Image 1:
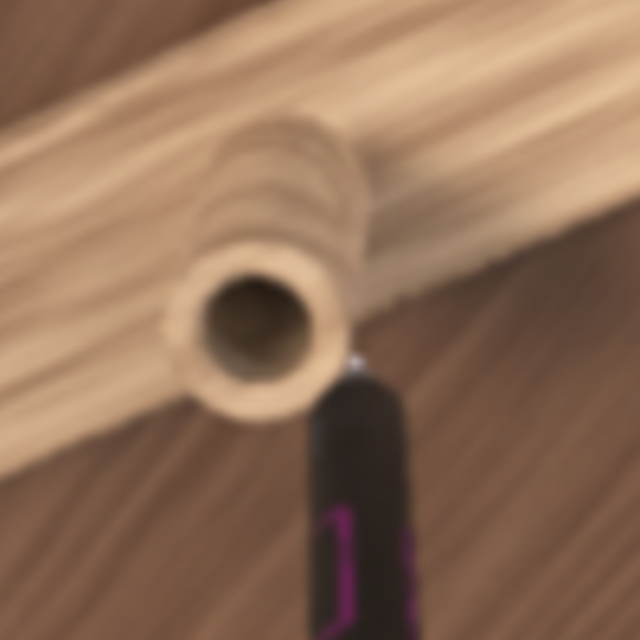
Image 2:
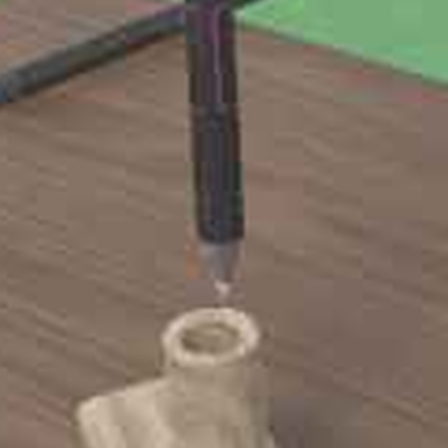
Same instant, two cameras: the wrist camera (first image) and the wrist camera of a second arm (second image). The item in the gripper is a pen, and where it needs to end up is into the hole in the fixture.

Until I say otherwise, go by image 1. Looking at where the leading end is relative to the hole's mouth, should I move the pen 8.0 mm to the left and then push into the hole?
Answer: No. Tilt the pen's back end 4 deg to the left, pivoting on its leading end. Then make that move, and push it straight in.
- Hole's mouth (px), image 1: (257, 334)
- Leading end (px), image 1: (355, 362)
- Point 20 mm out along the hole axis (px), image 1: (234, 439)
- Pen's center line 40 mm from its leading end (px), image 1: (363, 604)
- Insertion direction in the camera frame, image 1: [0.05, -0.59, 0.81]
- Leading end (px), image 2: (224, 297)
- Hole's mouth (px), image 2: (210, 334)
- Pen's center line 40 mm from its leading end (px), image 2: (211, 58)
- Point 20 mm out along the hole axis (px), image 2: (200, 218)
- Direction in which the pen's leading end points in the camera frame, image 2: [0.05, 0.97, 0.24]
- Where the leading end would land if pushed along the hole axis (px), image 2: (225, 304)
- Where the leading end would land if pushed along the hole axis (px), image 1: (356, 356)
